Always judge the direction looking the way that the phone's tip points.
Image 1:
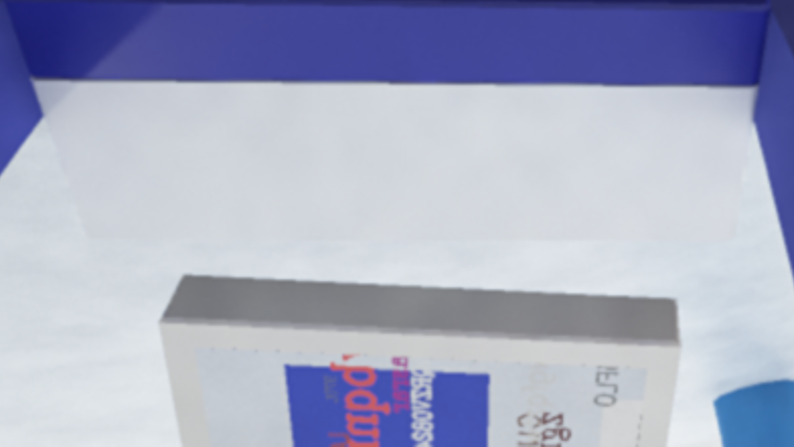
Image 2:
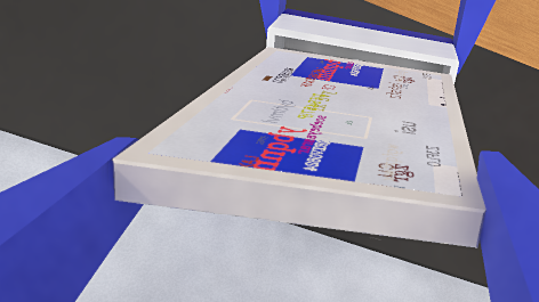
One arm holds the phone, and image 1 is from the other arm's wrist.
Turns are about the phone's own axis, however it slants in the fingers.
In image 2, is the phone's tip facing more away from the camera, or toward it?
away
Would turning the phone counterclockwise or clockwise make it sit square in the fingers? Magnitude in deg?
6° counterclockwise
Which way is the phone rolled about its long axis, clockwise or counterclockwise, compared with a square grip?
clockwise
